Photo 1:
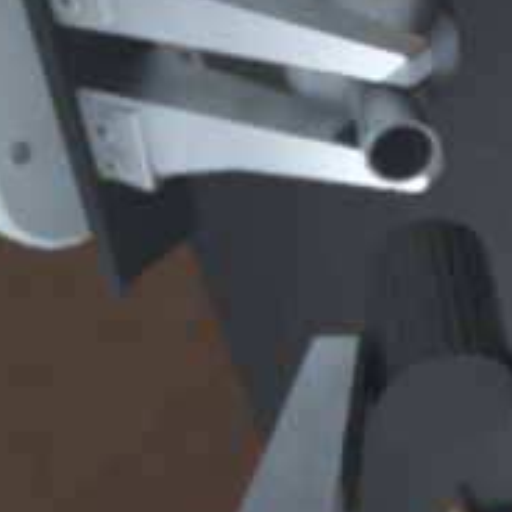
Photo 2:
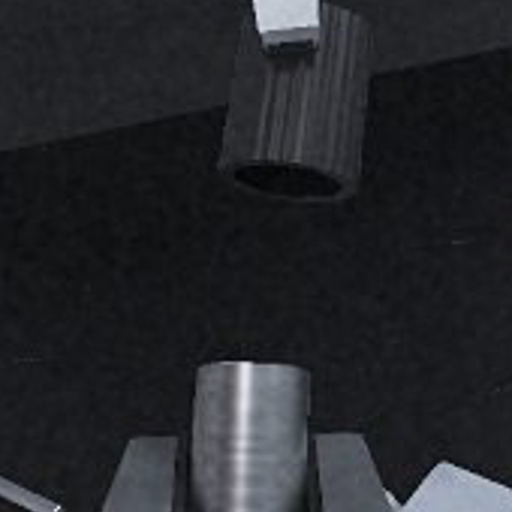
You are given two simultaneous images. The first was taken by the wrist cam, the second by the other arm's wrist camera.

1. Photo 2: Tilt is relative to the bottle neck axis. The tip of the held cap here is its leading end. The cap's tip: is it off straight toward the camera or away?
Away, by 3.1°.
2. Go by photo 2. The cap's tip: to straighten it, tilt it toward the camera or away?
Toward, by 3.1°.
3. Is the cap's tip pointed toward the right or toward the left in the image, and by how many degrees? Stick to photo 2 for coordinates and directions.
Toward the left, 6.1°
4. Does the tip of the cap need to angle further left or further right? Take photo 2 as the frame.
Further right
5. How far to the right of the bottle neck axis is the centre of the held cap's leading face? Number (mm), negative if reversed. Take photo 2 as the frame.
+3
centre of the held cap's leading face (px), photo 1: (425, 265)
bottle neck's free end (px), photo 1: (402, 153)
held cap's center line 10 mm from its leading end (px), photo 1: (435, 331)
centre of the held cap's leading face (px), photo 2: (287, 181)
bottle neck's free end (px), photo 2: (252, 369)
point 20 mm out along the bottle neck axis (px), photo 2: (259, 185)
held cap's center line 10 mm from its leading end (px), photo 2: (298, 100)
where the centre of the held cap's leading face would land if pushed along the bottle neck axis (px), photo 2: (283, 370)
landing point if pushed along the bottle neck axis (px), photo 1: (401, 171)
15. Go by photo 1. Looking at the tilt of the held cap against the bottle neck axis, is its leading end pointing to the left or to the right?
right
